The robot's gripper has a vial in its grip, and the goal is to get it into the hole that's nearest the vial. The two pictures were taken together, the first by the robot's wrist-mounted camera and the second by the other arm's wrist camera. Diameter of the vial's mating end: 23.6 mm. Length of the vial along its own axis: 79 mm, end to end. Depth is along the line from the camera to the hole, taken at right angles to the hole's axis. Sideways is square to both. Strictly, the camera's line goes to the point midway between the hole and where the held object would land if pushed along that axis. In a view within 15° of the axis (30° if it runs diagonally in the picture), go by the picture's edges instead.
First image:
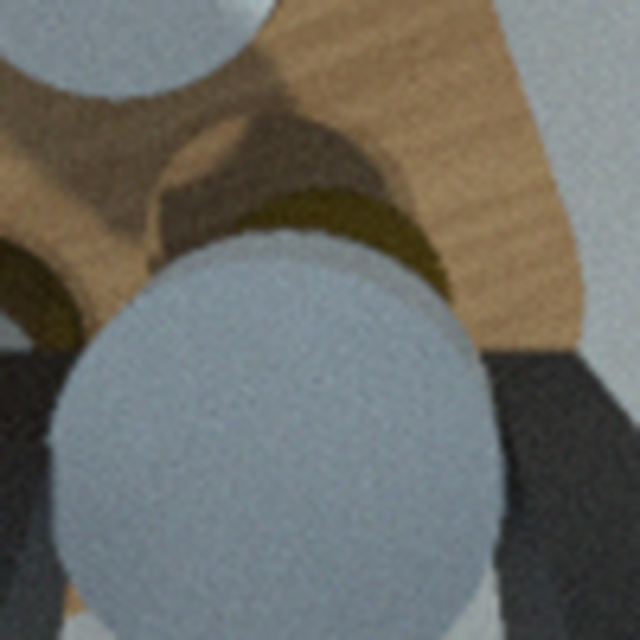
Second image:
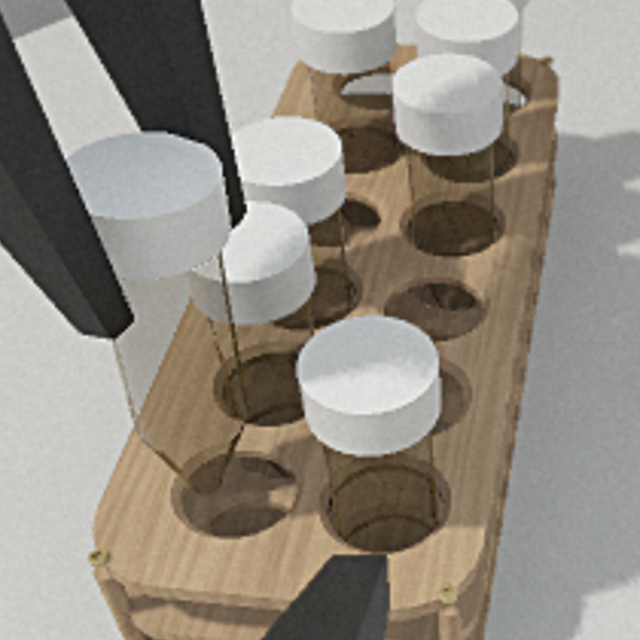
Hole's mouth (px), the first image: (272, 243)
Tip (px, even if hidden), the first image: (336, 277)
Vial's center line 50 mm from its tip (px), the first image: (303, 385)
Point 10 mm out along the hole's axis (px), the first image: (271, 259)
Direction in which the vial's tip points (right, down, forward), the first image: [0.08, -0.17, 0.98]
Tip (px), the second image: (206, 485)
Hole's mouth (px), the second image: (237, 487)
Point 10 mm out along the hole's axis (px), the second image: (229, 458)
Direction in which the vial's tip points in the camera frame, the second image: [-0.05, 0.67, 0.74]
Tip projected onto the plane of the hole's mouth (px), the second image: (211, 502)
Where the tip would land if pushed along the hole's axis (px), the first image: (335, 268)

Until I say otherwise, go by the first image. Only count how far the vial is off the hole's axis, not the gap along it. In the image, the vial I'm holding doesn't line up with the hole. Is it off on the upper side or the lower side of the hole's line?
lower

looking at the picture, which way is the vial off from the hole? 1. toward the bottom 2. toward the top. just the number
1

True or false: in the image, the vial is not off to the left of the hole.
True

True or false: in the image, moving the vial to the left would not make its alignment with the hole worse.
True

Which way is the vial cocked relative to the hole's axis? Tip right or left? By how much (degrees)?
Right, 4 deg

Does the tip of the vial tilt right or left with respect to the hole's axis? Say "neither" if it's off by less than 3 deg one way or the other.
Right

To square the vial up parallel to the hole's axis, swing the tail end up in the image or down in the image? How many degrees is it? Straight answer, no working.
0 deg

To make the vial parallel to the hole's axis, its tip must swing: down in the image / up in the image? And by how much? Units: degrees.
0 deg

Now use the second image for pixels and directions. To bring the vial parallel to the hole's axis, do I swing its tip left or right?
Right

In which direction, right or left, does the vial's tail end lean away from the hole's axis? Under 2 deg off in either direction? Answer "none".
Right

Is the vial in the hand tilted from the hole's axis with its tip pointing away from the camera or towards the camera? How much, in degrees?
Towards, 3 deg

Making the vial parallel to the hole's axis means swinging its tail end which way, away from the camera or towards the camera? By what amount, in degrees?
Towards, 3 deg

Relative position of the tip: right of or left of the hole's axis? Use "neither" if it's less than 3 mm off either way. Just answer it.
Left

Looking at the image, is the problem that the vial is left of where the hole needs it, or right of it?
It's left of it.
